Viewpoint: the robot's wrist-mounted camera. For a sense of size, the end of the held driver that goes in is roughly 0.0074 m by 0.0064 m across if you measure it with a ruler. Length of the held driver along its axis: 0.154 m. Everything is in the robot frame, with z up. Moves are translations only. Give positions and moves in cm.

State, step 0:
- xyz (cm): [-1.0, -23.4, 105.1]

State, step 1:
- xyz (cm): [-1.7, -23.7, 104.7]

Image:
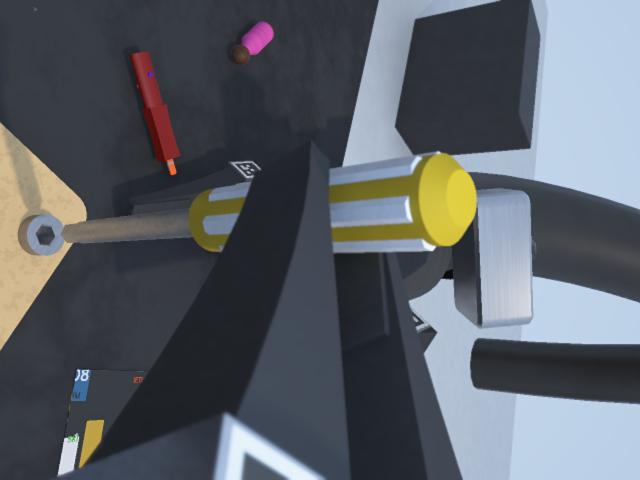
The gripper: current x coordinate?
-1.7 cm

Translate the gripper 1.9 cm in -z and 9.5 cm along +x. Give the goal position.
[7.8, -23.7, 102.8]

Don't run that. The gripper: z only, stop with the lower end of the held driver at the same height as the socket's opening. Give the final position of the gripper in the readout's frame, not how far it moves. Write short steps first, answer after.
Now at [-1.7, -23.7, 104.7]
Move by [0.0, 0.0, -2.0]
x: -1.7 + 0.0 = -1.7
y: -23.7 + 0.0 = -23.7
z: 104.7 - 2.0 = 102.7
=> [-1.7, -23.7, 102.7]

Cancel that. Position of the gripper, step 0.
[-1.0, -23.4, 105.1]
